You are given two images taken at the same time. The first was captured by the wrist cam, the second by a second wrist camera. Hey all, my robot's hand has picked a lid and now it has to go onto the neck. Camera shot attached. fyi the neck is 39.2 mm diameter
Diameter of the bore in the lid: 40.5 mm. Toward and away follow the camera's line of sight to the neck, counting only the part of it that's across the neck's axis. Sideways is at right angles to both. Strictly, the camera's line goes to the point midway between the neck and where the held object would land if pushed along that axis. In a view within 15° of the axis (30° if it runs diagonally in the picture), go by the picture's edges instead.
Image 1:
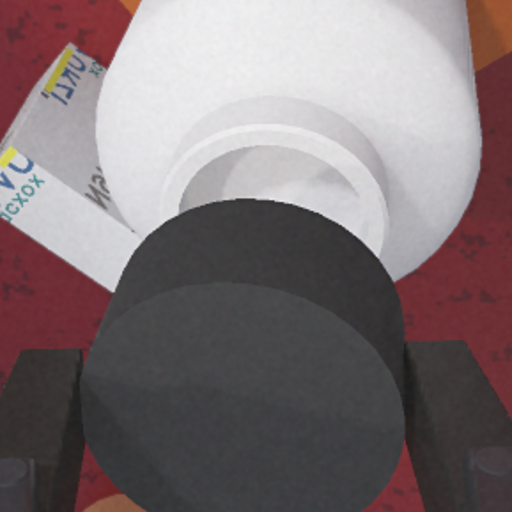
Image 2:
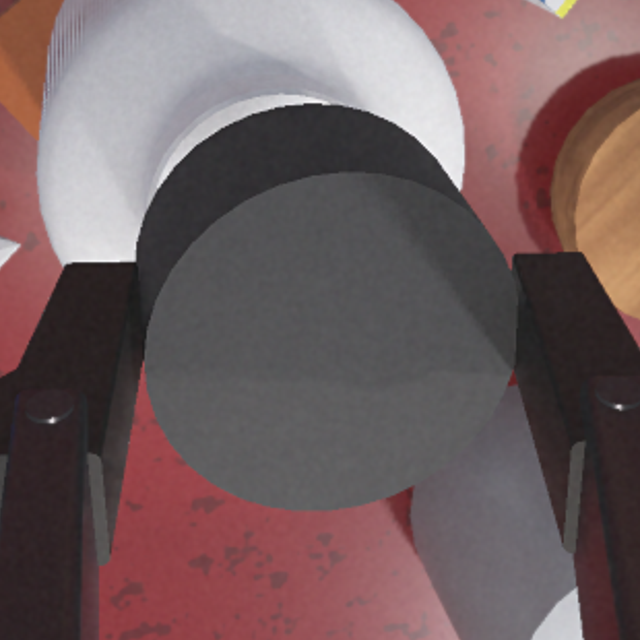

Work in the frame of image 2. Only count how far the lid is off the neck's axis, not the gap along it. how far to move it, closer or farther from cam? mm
farther, 2 mm

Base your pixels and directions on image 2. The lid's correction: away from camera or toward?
Away from the camera.

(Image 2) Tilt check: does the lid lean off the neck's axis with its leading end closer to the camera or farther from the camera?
closer

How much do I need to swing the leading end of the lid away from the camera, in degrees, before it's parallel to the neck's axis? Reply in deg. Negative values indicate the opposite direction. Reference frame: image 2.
5
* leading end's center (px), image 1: (257, 325)
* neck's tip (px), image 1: (271, 226)
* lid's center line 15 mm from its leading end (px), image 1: (245, 386)
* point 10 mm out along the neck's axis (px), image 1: (265, 262)
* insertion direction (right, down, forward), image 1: [0.12, -0.54, 0.83]
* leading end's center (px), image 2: (303, 260)
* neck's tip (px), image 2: (278, 216)
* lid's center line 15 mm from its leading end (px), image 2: (324, 316)
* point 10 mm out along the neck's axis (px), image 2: (289, 239)
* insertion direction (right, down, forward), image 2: [-0.18, -0.22, 0.96]
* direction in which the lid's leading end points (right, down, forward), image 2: [-0.18, -0.31, 0.93]
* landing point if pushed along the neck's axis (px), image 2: (277, 203)
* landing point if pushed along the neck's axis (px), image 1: (272, 236)
